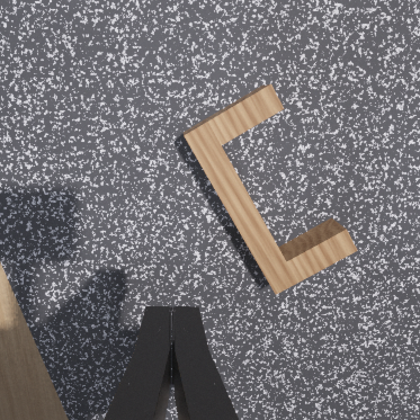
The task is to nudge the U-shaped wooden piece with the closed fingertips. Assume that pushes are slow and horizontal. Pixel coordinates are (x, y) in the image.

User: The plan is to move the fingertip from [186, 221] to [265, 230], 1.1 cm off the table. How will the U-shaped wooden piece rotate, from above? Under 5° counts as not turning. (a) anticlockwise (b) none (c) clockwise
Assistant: a
